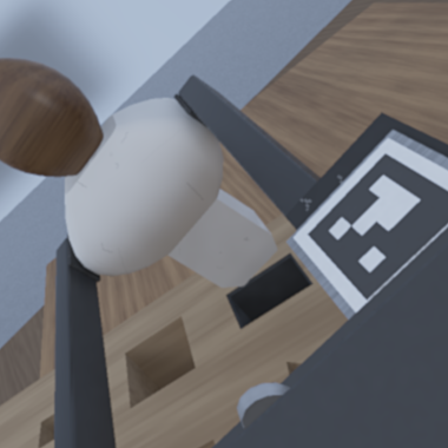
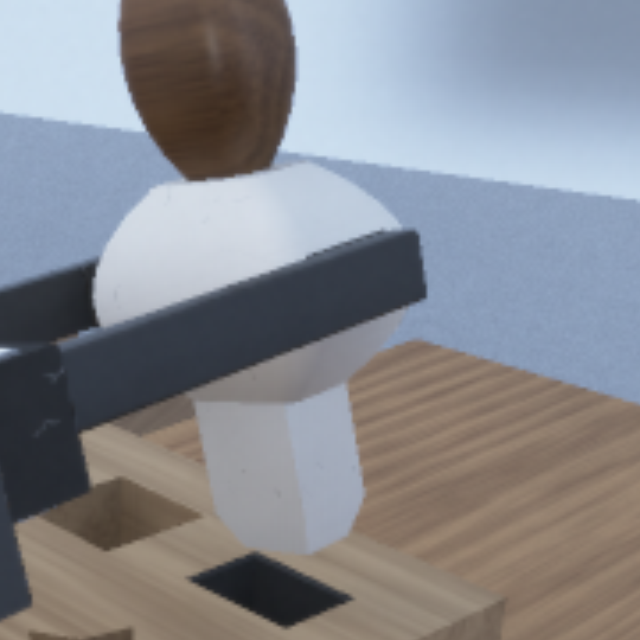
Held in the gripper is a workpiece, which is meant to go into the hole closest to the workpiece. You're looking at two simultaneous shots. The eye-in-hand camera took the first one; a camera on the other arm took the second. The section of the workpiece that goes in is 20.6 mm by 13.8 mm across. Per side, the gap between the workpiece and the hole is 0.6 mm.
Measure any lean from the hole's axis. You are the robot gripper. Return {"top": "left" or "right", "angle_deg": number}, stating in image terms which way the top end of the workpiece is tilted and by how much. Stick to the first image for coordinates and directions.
{"top": "left", "angle_deg": 15}
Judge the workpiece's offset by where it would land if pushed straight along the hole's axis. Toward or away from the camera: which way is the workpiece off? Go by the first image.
Away from the camera
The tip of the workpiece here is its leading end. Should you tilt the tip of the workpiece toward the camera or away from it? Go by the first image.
toward
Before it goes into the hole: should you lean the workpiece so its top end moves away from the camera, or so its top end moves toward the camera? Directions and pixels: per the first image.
away
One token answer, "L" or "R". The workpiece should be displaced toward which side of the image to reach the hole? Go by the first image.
L
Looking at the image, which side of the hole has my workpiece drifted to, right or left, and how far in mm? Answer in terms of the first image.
Right, 3.3 mm
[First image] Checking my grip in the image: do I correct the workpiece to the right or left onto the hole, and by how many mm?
Left, 3.3 mm
